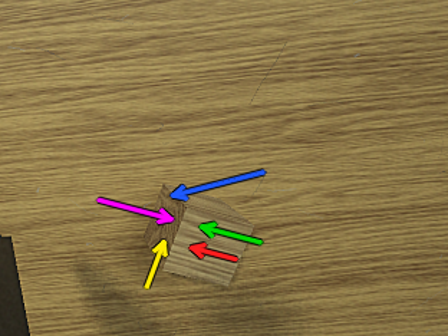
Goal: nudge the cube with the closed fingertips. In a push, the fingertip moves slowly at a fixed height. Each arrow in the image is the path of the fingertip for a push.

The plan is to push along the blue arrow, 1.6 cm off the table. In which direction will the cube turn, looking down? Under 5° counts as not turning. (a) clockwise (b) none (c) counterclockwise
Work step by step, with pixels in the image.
The push goes from (263, 172) to (173, 195).
In the image, it goes mostly left.
The center of mass is at (193, 231).
The push's line passes above the center of mass.
Pushing left, above the center of mass, turns it counterclockwise.
Answer: c
